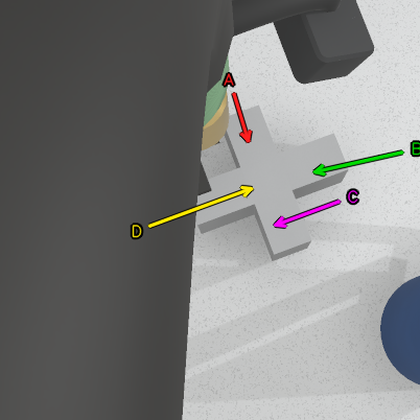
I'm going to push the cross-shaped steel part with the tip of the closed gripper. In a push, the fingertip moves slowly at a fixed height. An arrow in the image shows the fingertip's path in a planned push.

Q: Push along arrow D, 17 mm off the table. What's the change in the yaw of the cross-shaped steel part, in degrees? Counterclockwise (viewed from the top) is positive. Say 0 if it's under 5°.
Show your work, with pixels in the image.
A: The push goes from (149, 225) to (251, 188).
In the image, it goes mostly right.
The center of mass is at (265, 185).
The push's line passes through the center of mass.
Pushing right, through the center of mass, slides it with almost no turn.
Answer: 0
